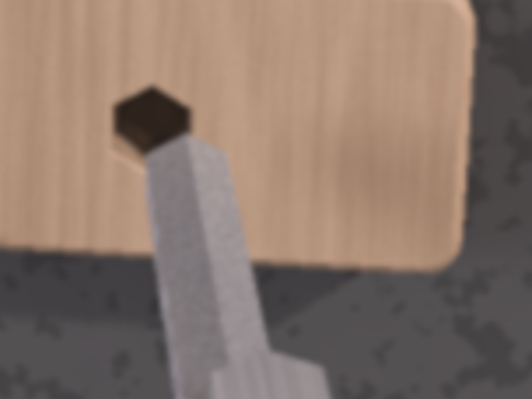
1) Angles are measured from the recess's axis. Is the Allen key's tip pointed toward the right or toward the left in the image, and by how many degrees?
Toward the left, 9°
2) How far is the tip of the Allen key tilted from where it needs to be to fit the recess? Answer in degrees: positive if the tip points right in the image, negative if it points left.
-9°
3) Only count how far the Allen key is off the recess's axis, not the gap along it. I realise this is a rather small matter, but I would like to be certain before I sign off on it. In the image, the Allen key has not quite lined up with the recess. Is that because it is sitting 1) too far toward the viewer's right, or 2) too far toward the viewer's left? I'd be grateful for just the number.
1
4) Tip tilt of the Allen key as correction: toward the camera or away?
As correction, the tip should be tilted 12° away from the camera.
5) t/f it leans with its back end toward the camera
false
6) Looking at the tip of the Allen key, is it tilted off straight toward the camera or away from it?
Toward
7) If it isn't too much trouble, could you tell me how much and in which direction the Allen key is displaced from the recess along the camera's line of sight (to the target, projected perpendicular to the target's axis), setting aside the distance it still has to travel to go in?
1.5 mm toward the camera
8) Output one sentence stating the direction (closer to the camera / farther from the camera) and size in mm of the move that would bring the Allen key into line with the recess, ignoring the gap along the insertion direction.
Move it 1.5 mm farther from the camera.
